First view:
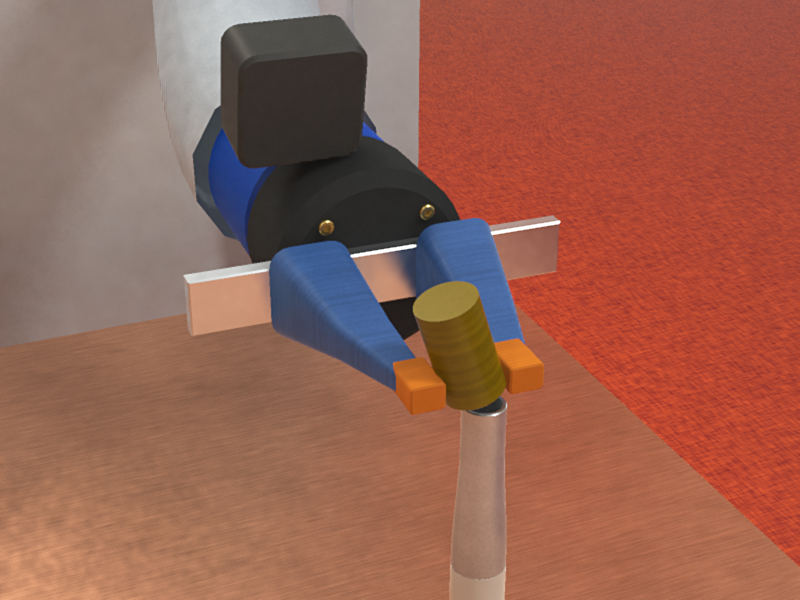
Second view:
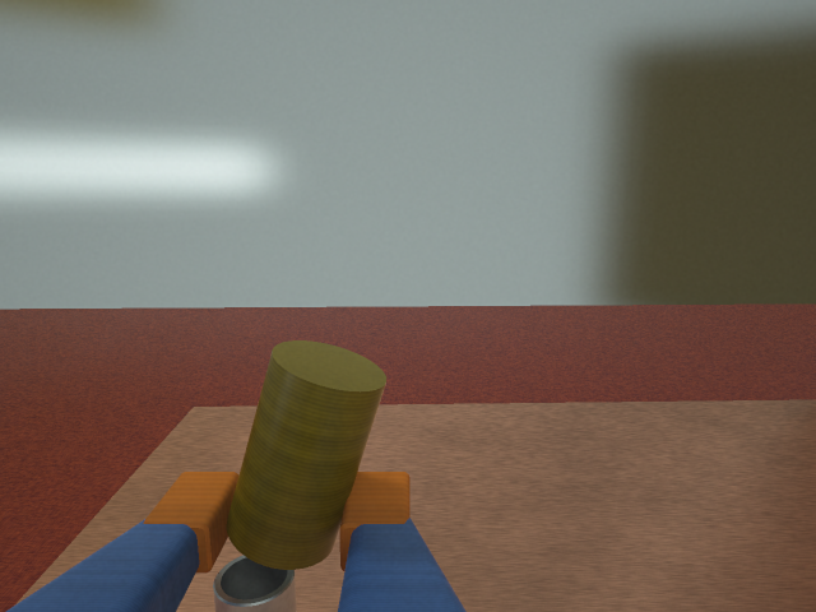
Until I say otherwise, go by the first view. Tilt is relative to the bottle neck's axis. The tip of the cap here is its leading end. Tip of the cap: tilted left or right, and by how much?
Right by 16°

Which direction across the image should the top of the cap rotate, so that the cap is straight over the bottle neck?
Right

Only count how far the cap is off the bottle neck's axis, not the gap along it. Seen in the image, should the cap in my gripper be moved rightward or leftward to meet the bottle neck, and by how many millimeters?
Rightward, 2.8 mm

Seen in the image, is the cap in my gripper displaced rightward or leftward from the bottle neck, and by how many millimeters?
Leftward, 2.8 mm

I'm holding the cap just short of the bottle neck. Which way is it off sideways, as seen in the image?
Left.

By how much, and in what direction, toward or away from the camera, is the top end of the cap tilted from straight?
7° toward the camera

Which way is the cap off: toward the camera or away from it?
Toward the camera, 4.0 mm.

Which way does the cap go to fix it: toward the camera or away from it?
Away from the camera, 4.0 mm.
